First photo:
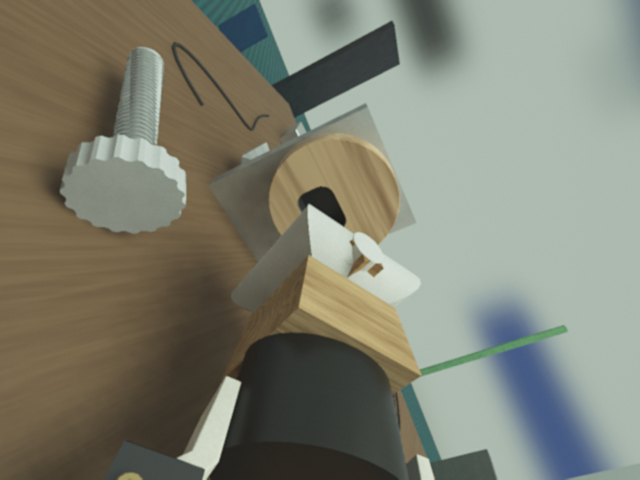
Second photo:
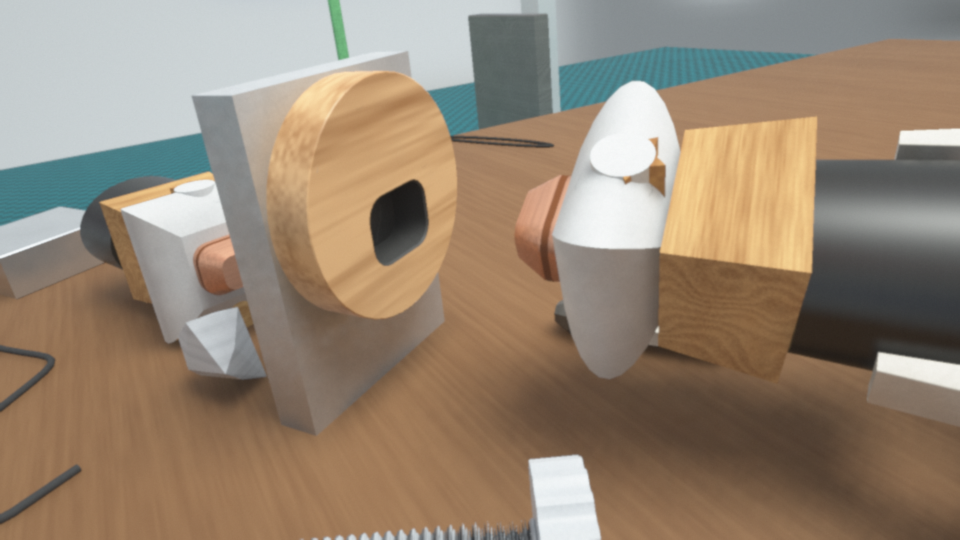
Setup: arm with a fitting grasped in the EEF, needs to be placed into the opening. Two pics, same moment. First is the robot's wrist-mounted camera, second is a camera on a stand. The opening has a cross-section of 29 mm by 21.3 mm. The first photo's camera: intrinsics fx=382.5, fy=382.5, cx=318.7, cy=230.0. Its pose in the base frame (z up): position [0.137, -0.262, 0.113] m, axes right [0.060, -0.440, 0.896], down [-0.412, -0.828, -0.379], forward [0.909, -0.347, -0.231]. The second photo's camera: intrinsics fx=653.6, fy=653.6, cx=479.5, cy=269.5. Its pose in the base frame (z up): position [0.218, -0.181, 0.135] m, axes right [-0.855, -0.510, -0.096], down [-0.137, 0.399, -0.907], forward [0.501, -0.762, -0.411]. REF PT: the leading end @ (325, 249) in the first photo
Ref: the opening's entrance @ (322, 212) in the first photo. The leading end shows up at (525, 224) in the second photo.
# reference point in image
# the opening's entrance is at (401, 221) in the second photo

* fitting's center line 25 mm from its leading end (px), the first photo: (323, 284)
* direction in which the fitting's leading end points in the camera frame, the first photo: [0.04, -0.56, 0.82]
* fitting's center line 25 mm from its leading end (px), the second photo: (612, 233)
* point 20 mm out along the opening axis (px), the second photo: (455, 227)
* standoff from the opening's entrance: 42.4 mm
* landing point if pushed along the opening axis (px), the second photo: (404, 212)
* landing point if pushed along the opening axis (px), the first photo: (327, 214)
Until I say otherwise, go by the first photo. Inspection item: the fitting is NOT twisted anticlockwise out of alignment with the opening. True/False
False
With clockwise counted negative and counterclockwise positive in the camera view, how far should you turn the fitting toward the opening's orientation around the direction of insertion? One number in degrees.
-26°
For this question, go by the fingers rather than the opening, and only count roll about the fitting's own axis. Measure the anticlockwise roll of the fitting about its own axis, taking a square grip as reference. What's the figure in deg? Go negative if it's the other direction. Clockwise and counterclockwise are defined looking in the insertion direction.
-9
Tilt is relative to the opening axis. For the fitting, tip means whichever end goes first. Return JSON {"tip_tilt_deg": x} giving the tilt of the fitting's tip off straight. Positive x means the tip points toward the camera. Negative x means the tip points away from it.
{"tip_tilt_deg": 8}
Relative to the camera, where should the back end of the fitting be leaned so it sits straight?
Toward the camera
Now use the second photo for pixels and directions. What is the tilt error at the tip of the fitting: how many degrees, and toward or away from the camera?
8° toward the camera
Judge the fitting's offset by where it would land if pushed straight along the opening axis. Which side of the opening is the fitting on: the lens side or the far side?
the far side
